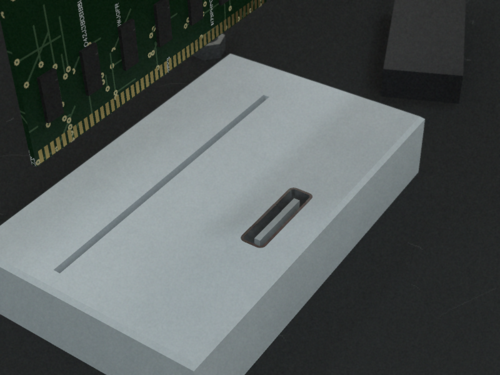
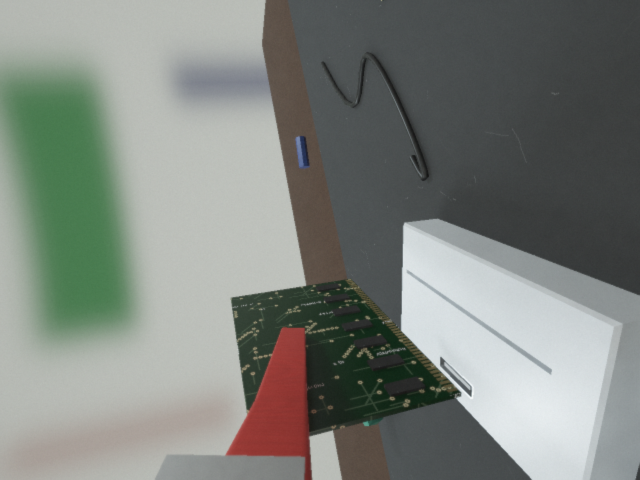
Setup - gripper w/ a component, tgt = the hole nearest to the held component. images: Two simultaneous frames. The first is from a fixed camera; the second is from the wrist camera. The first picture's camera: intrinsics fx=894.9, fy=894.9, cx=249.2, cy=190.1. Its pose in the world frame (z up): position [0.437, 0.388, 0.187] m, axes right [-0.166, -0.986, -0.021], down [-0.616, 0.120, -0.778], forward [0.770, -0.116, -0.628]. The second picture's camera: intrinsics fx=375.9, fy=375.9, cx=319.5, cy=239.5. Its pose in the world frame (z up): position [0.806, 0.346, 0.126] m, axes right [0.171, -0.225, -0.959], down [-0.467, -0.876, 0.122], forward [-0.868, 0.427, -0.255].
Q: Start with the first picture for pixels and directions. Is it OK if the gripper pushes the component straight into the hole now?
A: Yes. It's lined up and straight, so slide it straight in.
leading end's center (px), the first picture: (164, 73)
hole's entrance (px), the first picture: (174, 173)
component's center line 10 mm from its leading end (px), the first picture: (161, 41)
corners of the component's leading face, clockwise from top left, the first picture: (39, 159), (257, 4), (261, 5), (44, 162)
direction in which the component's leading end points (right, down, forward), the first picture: [0.02, 0.78, 0.63]
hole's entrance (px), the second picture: (459, 308)
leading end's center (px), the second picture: (391, 321)
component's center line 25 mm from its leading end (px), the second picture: (337, 331)
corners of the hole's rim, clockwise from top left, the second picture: (408, 270), (547, 366), (546, 372), (408, 273)
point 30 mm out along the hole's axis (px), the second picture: (401, 319)
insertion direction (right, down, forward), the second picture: [0.96, -0.12, 0.25]
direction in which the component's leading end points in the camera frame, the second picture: [0.96, -0.12, 0.25]
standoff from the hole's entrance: 34.9 mm
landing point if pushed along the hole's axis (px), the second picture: (459, 308)
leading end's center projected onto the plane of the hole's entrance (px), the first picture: (173, 173)
